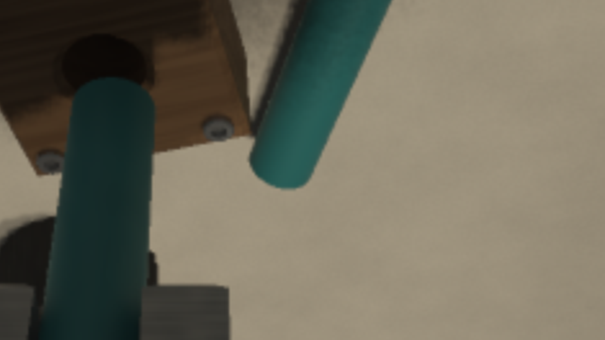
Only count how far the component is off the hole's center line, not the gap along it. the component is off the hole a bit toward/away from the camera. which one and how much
away, 1 mm
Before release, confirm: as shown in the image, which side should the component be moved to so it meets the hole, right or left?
Left
